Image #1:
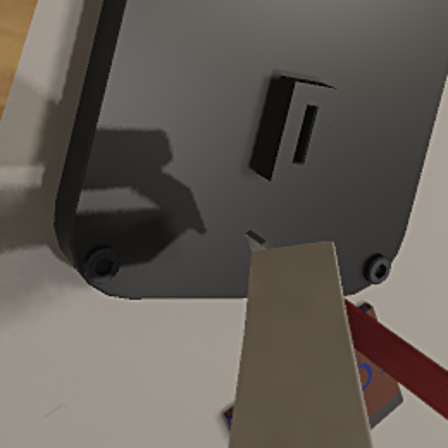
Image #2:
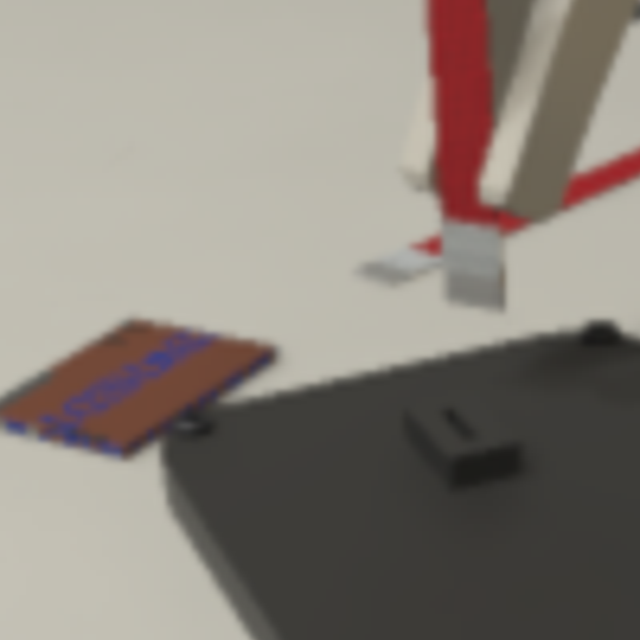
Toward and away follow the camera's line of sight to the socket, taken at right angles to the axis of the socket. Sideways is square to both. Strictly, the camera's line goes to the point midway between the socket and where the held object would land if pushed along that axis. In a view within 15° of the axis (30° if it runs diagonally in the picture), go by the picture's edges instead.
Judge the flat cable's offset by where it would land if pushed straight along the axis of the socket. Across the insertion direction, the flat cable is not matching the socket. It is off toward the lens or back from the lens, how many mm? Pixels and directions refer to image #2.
Back from the lens, 17.9 mm.

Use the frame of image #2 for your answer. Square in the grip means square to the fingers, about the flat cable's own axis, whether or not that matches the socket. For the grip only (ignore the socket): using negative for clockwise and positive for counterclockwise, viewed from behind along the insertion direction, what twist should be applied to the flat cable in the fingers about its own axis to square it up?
-8°

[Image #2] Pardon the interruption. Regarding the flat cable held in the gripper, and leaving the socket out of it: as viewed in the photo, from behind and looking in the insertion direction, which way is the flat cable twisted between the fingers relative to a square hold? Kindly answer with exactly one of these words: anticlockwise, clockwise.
anticlockwise

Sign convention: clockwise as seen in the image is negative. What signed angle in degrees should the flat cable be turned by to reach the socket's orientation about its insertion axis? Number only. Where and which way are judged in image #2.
-36

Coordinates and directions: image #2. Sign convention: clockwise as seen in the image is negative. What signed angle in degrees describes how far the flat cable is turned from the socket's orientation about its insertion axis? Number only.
36

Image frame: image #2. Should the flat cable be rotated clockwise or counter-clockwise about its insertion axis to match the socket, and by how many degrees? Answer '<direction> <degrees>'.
clockwise 36

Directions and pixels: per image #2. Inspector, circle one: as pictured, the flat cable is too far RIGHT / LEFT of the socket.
Right

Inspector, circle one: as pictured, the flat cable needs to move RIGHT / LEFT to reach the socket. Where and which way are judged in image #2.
Left
